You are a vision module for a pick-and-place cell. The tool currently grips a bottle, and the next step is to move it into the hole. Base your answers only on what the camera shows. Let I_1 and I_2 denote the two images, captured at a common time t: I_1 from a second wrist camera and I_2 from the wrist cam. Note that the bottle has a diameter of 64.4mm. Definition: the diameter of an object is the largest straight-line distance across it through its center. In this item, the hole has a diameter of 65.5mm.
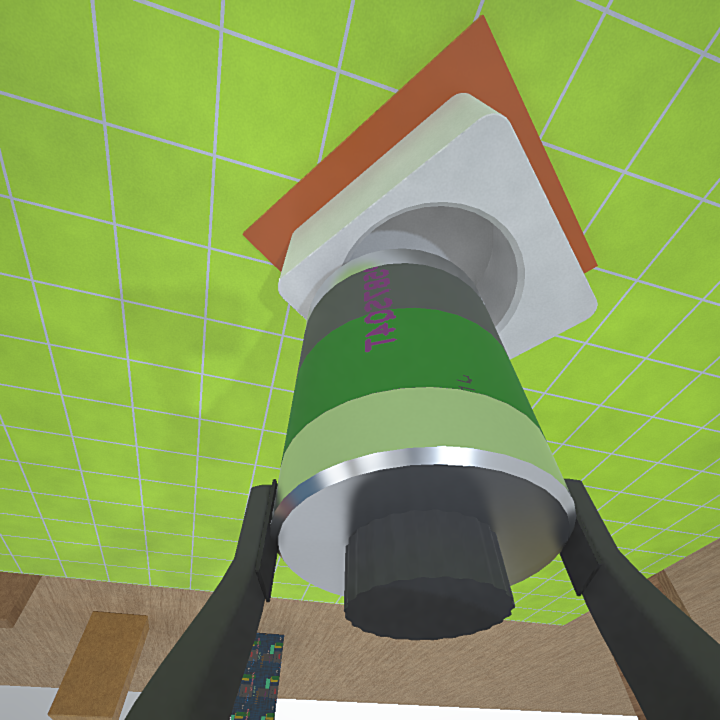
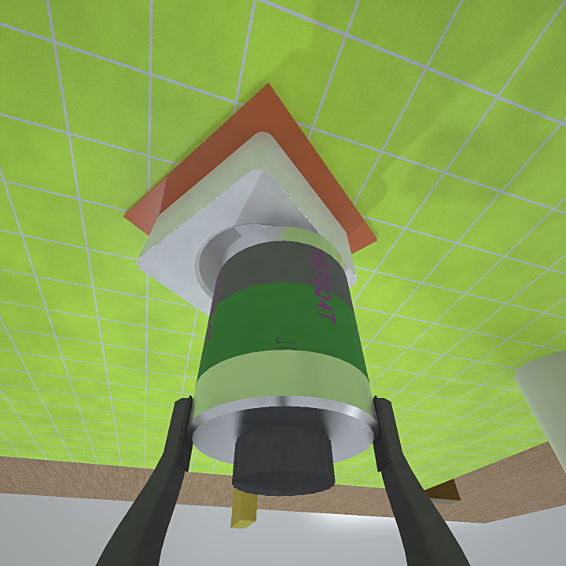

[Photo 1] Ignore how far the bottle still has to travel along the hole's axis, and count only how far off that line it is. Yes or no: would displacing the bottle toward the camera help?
Yes

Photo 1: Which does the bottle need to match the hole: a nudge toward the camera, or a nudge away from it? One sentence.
It needs a nudge toward the camera.

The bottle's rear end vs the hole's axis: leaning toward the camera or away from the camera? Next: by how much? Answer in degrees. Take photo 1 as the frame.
Toward, 0.7 degrees

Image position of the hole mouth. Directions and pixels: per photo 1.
(429, 296)

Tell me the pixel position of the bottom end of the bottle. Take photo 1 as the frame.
(394, 328)

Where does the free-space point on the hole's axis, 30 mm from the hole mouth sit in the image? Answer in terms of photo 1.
(442, 346)

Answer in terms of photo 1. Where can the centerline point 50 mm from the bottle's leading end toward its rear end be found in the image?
(407, 433)

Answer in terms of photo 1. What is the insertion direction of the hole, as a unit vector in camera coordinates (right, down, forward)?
[-0.01, -0.64, 0.77]

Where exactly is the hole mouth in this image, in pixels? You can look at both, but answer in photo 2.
(258, 275)

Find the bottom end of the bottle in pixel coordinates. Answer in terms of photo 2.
(281, 275)

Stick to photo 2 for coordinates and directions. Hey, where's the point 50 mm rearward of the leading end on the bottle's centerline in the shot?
(282, 360)

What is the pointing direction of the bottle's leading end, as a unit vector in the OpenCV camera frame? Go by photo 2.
[-0.01, -0.71, 0.70]

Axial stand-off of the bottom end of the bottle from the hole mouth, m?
0.0086 m

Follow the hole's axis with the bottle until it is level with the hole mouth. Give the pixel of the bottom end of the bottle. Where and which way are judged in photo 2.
(281, 264)

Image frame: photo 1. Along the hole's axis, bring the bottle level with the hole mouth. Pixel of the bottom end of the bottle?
(393, 315)
